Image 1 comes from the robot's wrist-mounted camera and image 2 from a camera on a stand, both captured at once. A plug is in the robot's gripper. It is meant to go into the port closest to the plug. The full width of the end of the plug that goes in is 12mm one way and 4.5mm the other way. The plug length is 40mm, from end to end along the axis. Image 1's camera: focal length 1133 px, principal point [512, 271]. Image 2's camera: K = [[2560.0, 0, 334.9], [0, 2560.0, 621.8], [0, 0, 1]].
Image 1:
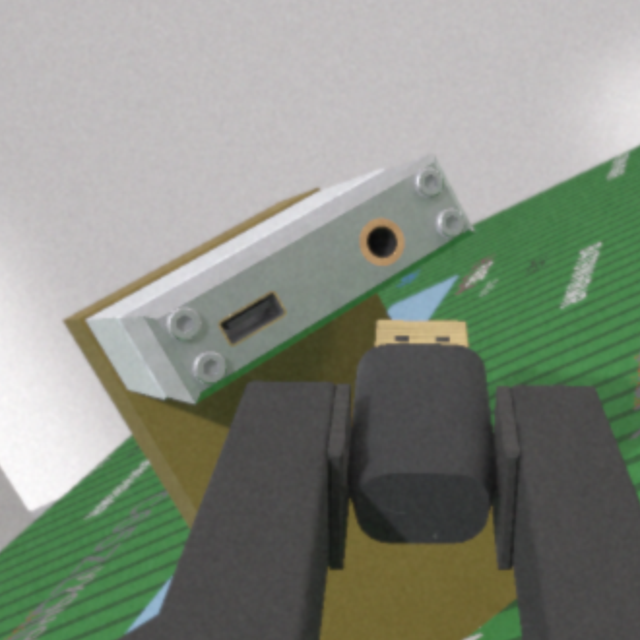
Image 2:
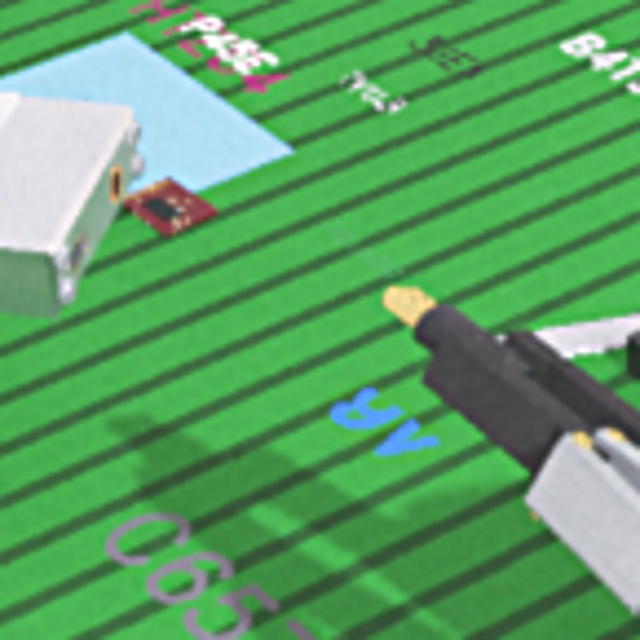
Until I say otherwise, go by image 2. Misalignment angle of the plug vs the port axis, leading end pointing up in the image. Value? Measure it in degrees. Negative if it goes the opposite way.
28
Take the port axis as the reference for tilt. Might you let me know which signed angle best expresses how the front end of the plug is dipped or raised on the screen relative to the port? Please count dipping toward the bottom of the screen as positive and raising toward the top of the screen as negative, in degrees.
-28°
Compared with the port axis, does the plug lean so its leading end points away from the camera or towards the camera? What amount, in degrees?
away, 21°
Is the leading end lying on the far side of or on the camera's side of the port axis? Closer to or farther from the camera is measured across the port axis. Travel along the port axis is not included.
far side
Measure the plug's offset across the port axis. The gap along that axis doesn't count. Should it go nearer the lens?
Yes
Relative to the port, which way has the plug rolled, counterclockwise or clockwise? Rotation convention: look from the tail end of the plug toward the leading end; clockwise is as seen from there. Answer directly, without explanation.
clockwise
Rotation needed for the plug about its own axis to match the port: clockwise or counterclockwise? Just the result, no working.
counterclockwise
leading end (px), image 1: [421, 334]
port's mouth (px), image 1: [252, 318]
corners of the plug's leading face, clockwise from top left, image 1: [377, 319], [466, 320], [464, 350], [376, 348]
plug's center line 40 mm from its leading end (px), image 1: [422, 507]
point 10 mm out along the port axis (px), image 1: [266, 317]
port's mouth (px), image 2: [78, 250]
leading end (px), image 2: [398, 295]
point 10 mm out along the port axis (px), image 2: [116, 254]
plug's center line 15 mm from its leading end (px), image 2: [441, 328]
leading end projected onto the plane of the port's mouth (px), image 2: [80, 263]
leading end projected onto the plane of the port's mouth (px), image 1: [261, 334]
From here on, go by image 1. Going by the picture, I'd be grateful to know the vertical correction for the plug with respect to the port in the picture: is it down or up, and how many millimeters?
Up, 3.3 mm
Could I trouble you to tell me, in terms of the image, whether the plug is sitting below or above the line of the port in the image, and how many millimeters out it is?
Below, 3.3 mm
